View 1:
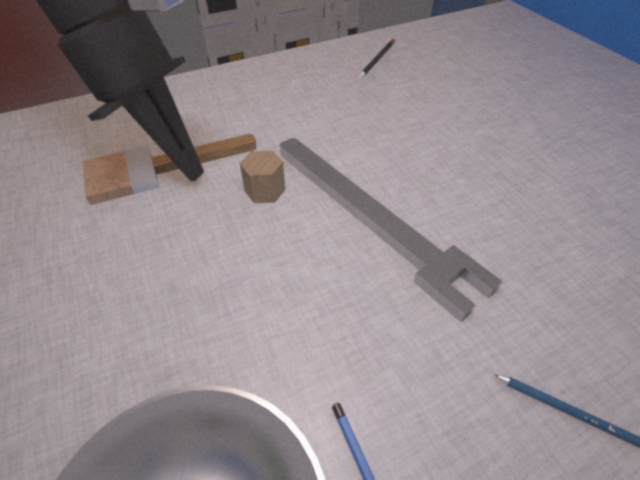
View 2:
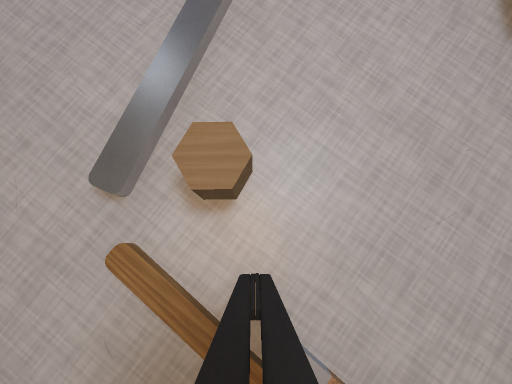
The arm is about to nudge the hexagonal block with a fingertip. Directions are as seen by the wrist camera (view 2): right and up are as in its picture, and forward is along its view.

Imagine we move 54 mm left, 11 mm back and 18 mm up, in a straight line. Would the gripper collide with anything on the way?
No.

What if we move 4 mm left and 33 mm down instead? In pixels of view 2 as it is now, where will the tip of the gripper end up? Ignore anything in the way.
(248, 333)
